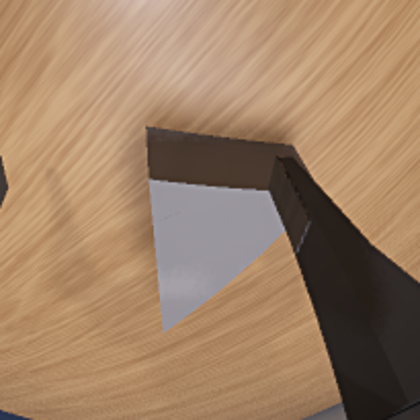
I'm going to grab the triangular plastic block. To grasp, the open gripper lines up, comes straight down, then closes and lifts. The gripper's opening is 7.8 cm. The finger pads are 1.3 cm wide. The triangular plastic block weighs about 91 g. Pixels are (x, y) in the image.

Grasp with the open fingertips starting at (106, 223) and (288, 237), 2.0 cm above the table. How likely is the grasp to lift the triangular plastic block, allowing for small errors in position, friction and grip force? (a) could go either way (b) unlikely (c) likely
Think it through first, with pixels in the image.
Way in: clear.
The fingers overlap it by 1.0 cm from their tips.
Width at the pads: 4.5 cm
Once gripped, the pads press on it about 15° from head-on.
Weight: about 91 g
Center of mass: (204, 226), 0.0 cm horizontally from the middle of where it's gripped
The pads can hold that.
Answer: c
